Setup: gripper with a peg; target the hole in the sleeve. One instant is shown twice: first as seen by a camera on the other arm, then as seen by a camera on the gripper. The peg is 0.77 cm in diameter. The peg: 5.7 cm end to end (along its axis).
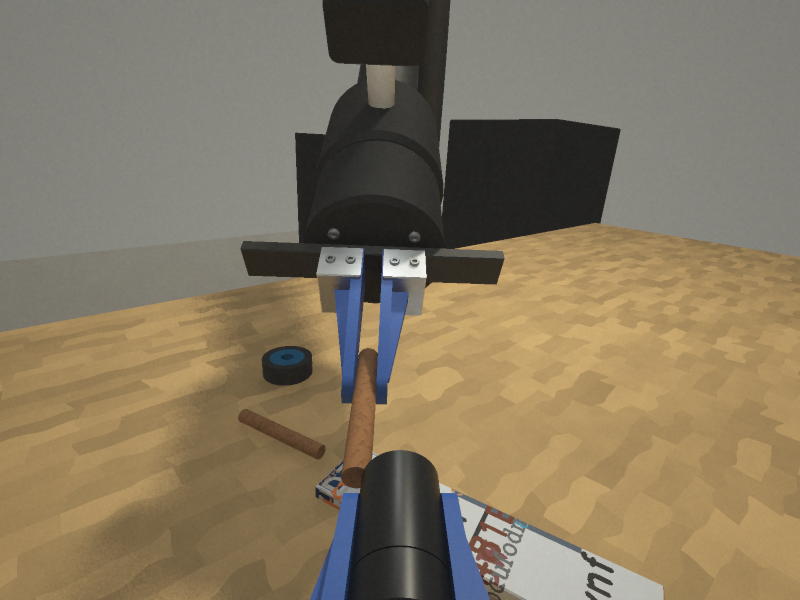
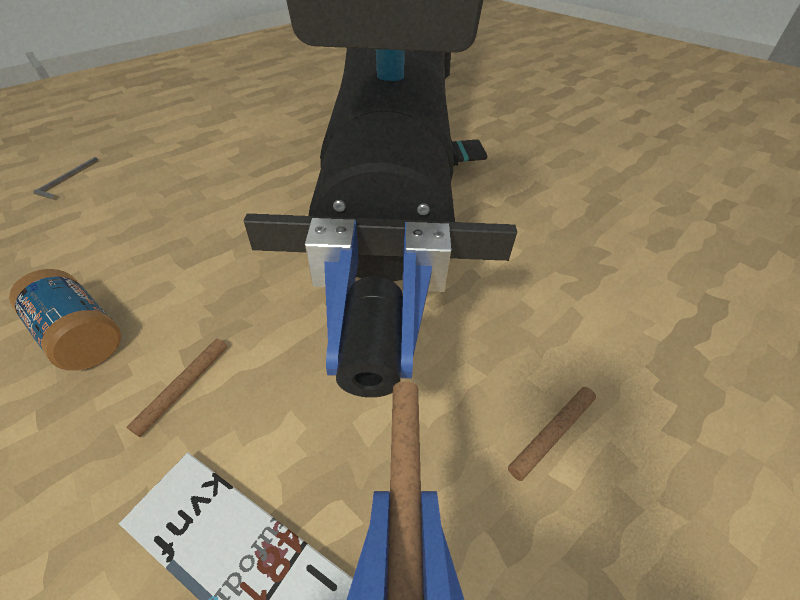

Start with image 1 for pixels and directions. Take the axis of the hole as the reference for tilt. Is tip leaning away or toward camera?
away

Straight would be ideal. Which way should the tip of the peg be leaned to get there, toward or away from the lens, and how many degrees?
Toward the lens, 5°

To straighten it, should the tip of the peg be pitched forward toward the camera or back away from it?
The tip should be pitched forward toward the camera.

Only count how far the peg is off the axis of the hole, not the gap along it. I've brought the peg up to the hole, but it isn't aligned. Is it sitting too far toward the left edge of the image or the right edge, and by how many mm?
The left edge, 11.3 mm

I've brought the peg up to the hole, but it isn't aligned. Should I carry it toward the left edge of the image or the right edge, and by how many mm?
The right edge, 11.3 mm

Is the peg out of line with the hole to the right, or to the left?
left

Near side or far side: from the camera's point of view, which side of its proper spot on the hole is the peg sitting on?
Far side

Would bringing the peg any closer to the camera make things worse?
No

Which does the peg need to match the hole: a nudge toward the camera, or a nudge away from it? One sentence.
It needs a nudge toward the camera.
